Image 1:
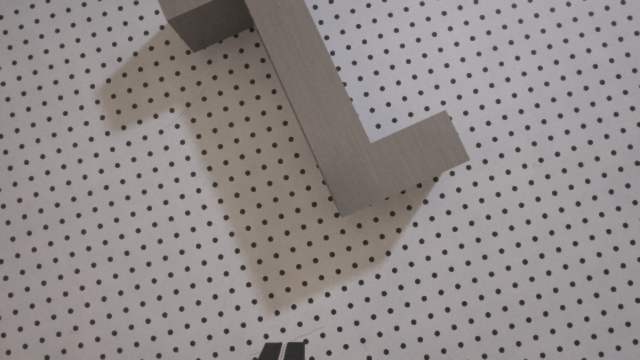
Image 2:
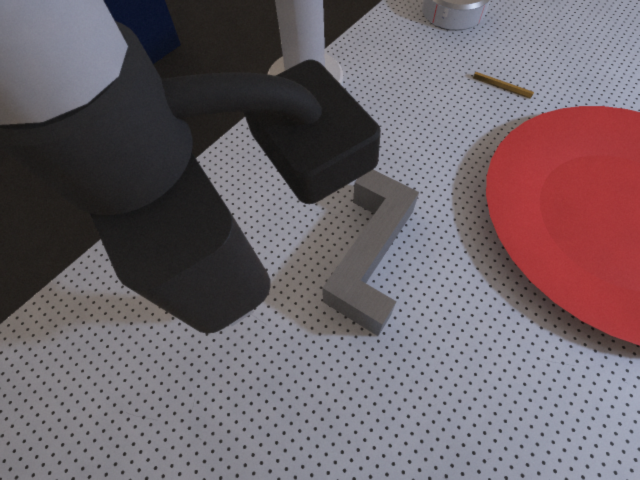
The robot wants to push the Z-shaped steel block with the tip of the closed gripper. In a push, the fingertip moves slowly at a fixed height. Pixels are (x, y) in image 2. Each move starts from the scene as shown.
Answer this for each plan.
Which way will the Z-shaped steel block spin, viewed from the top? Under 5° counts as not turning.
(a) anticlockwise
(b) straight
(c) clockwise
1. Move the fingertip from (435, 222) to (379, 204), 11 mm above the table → a
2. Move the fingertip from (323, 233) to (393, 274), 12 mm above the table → a
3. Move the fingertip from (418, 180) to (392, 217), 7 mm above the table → b
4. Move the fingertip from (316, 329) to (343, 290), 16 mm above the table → b
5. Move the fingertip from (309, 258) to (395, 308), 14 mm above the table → a
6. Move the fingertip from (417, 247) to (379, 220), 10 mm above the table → a
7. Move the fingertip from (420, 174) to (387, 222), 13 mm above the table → b
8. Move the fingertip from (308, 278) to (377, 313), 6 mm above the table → a
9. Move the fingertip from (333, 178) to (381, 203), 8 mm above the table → c
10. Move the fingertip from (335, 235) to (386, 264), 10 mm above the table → a
